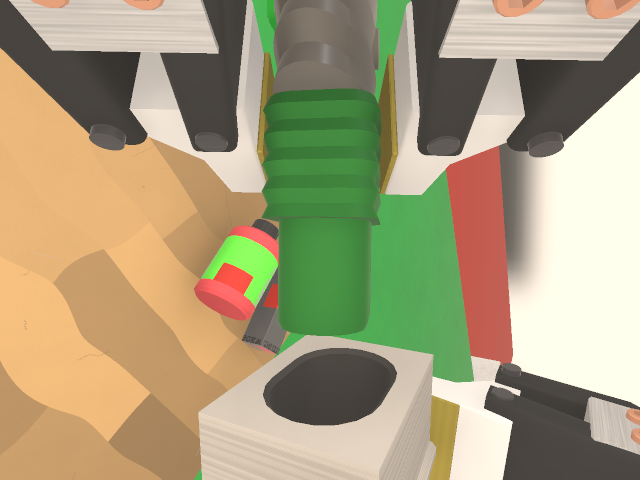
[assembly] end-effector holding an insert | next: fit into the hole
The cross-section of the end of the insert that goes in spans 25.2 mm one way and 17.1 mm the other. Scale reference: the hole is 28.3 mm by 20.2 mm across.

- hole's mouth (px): [333, 379]
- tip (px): [326, 321]
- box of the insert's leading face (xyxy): [280, 310, 367, 335]
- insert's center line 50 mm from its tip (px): [329, 70]
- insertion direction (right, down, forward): [0.00, 0.99, 0.15]
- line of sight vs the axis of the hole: 62°
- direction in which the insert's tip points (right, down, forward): [-0.01, 1.00, 0.01]
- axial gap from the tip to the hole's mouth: 10.3 mm
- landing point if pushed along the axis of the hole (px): [326, 369]
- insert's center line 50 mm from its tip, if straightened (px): [326, 56]

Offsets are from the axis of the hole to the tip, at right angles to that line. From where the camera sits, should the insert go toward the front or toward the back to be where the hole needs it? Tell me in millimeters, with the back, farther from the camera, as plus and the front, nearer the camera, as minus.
-4.0 mm

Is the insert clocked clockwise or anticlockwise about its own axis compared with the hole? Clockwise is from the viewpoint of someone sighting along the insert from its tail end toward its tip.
anticlockwise

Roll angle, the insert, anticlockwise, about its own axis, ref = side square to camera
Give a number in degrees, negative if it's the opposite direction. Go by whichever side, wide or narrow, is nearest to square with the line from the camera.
-9

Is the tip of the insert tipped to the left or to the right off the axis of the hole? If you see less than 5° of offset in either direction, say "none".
none

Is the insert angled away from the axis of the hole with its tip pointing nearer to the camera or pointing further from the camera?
nearer

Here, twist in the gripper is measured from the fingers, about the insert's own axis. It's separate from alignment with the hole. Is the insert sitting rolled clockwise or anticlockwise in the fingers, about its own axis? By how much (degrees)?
clockwise, 9°
